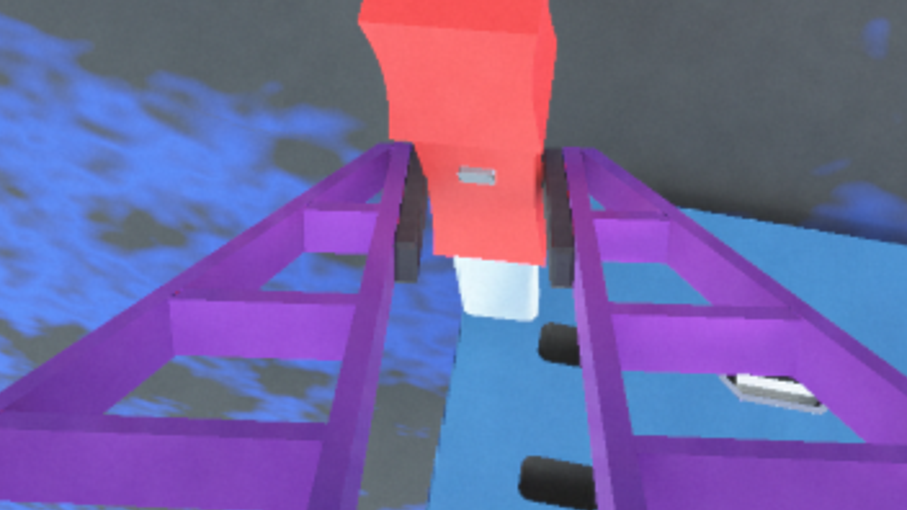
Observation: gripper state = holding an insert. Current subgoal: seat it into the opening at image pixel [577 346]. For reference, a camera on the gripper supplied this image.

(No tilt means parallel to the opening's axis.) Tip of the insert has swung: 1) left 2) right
2
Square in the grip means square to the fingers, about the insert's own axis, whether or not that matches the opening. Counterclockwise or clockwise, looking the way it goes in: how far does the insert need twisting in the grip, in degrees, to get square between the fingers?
counterclockwise, 7 degrees
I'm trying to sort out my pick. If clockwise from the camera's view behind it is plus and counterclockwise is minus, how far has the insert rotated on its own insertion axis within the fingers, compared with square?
7°
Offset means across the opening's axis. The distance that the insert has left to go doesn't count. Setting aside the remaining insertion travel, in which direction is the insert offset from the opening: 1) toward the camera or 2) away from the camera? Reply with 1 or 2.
2
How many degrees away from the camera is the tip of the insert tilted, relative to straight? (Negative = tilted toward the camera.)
5°
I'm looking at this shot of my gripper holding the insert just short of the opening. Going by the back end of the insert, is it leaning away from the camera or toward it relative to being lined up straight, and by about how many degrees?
Toward the camera, 5°
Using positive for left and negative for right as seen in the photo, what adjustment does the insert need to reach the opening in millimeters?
-11 mm
